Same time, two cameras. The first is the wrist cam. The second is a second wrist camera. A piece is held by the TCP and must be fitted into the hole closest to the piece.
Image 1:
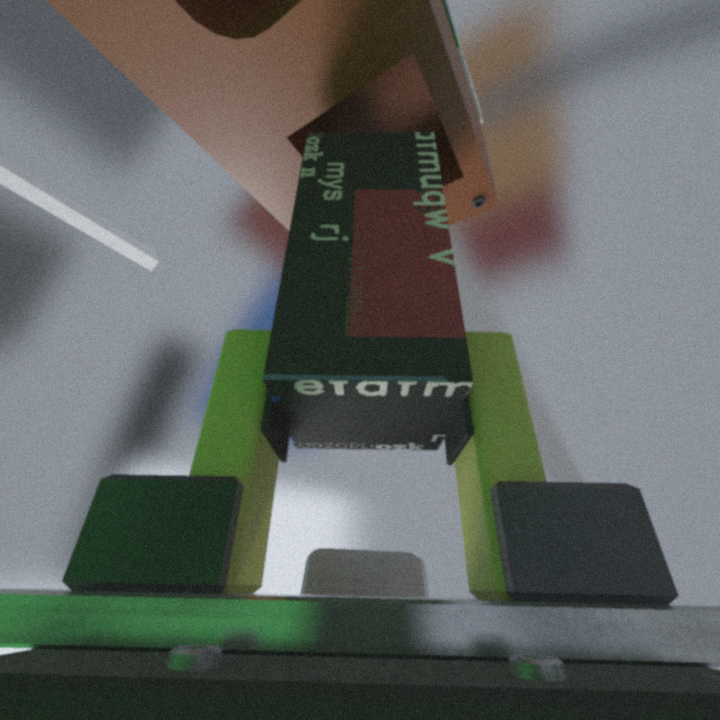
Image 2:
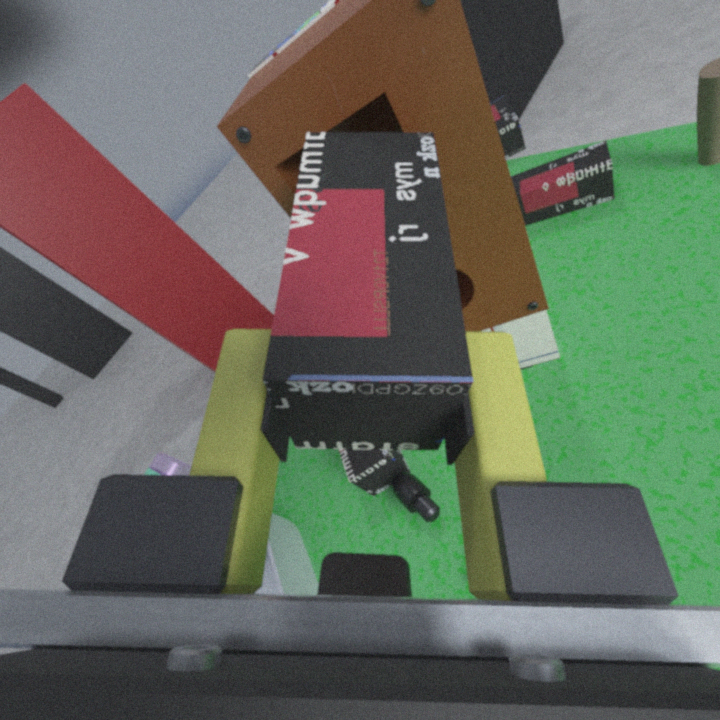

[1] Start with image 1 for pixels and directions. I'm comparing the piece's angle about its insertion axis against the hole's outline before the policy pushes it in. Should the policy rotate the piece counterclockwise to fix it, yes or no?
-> Yes.
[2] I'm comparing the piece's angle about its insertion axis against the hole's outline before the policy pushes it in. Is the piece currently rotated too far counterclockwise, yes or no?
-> No.
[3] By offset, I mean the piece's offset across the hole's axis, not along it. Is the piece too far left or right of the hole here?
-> left
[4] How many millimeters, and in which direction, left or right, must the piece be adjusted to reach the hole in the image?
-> 3.3 mm, right
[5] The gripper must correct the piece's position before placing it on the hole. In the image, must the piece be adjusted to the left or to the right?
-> To the right
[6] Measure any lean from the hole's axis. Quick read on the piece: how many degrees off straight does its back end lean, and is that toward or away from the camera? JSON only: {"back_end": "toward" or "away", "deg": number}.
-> {"back_end": "toward", "deg": 6}
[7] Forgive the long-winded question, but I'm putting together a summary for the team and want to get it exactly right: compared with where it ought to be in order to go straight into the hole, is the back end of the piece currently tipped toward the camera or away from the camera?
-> Toward
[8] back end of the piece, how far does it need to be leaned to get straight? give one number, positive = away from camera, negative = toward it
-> +6°
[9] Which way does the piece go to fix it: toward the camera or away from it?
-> Toward the camera, 4.0 mm.
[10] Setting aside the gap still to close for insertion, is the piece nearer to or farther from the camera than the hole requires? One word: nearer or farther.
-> farther
